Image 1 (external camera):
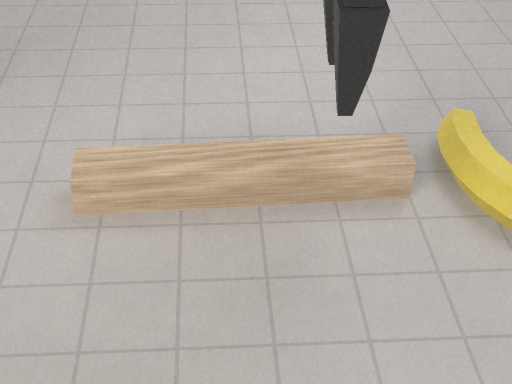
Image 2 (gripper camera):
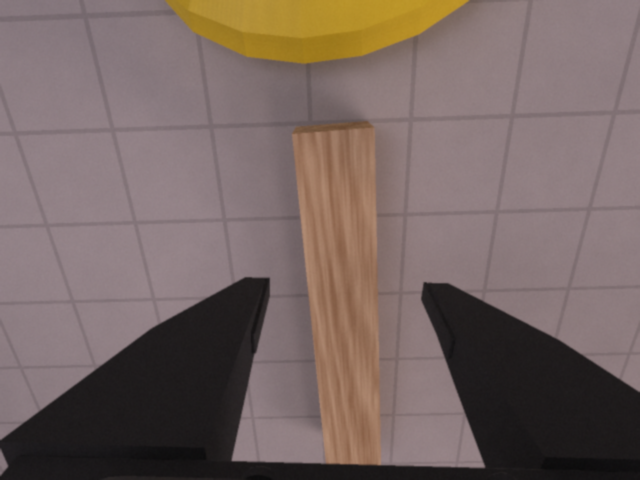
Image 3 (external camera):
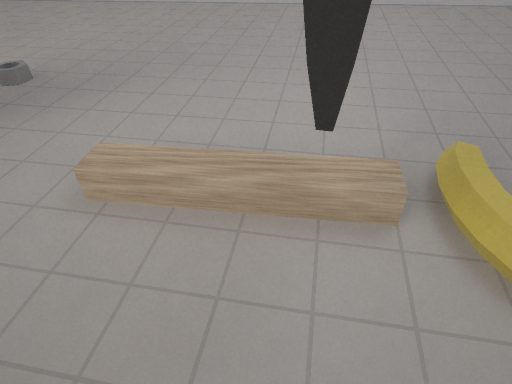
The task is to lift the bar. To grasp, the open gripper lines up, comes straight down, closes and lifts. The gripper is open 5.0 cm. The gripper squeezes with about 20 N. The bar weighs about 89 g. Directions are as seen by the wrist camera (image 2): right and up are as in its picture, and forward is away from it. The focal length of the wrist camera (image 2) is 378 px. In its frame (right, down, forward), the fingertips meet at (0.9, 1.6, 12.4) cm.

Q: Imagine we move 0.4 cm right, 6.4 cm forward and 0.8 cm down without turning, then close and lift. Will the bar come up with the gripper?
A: Yes.
